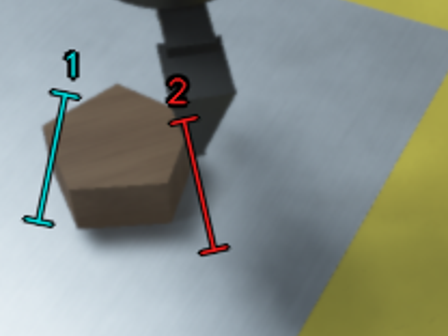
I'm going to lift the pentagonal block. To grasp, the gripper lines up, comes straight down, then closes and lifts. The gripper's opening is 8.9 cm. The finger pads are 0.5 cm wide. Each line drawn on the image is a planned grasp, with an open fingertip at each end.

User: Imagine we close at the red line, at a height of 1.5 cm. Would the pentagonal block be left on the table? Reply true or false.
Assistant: true
